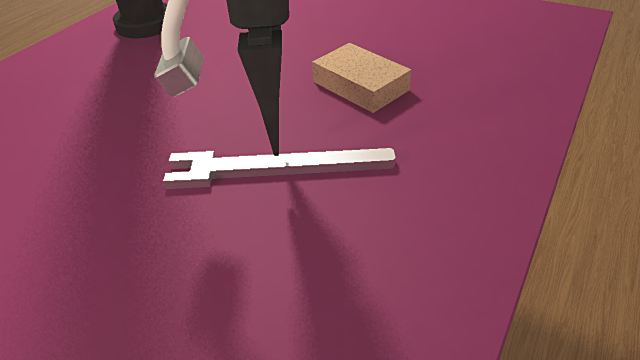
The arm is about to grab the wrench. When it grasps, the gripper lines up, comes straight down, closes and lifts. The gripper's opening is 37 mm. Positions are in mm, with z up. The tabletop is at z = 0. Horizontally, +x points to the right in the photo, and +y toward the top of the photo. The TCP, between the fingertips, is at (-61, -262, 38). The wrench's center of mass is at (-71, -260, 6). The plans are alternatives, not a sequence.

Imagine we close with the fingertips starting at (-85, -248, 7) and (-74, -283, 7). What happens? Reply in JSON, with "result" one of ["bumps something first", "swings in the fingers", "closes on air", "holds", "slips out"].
{"result": "holds"}

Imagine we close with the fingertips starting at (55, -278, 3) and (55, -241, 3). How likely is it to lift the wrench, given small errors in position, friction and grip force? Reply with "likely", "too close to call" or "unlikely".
unlikely

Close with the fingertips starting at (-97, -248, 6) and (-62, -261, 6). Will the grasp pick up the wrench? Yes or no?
No

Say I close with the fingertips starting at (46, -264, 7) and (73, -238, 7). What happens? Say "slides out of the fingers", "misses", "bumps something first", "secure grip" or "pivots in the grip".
bumps something first

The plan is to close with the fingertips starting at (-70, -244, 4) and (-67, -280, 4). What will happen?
It's held firmly, and lifts cleanly.

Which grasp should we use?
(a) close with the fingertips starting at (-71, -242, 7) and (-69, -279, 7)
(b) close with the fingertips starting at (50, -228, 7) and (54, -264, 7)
(a)

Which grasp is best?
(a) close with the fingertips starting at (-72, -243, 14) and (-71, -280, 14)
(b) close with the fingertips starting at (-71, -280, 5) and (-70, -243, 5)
(b)

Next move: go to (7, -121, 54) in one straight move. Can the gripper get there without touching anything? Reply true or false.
true

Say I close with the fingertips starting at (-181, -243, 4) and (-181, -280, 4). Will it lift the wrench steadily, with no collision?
No.
